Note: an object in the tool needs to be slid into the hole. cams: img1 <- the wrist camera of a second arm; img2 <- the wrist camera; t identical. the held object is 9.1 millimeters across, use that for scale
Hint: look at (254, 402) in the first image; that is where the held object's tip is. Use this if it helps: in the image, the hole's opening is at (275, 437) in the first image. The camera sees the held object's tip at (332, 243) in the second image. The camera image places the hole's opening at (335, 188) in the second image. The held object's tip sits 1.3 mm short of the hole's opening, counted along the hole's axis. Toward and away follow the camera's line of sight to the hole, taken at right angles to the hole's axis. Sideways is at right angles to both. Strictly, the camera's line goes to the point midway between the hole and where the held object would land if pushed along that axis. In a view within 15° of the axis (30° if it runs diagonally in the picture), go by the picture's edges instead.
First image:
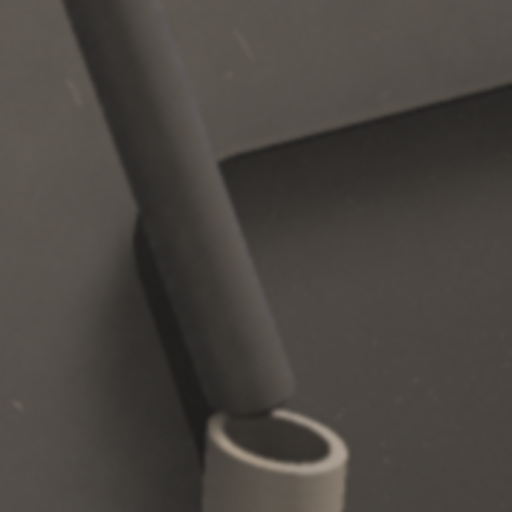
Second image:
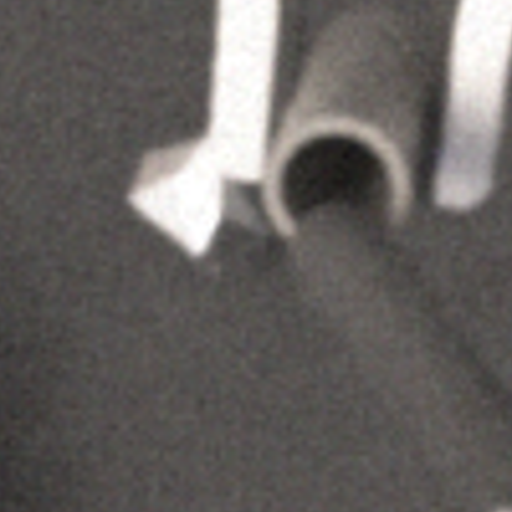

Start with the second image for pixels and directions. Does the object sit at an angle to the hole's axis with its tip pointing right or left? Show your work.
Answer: Tip at (332, 243)
30 mm back along its center line: (438, 395)
If it were straight, that would be at (300, 358)
The difference has a component of 144.3 px right
At about 12.97 px/mm, that's 144.3 / 12.97 = 11.1 mm
Its rear end leans asin(11.1 / 30) = 22° that way, so its tip points left
Final answer: Left
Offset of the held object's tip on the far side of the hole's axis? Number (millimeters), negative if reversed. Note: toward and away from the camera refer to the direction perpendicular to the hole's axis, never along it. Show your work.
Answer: The second image: tip at (332, 243), hole at (335, 188)
The first image: tip at (254, 402), hole at (275, 437)
Let g be the gap along the axis, d the offset away from the second image's camera, and s the offset to the right in the second image
s ≈ 1.1 mm
In the second image it looks 4.8 mm out along the axis: 0.28 g + 0.96 d - 0.01 s = 4.8
In the first image it looks 3.1 mm out along the axis: 0.9 g + 0.43 d - 0.12 s = 3.1
Solving: g = 1.4 mm, d = 4.6 mm
Final answer: 4.6
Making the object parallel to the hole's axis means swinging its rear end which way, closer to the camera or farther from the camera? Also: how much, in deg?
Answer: 1° closer
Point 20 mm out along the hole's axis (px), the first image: (290, 248)
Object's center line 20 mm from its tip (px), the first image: (191, 228)
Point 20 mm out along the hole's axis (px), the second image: (315, 255)
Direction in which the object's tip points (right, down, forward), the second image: [-0.34, -0.45, 0.83]
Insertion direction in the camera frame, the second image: [0.01, -0.35, 0.94]
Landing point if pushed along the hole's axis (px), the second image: (333, 239)
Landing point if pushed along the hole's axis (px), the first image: (253, 414)
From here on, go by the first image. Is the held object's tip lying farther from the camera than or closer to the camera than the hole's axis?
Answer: Farther
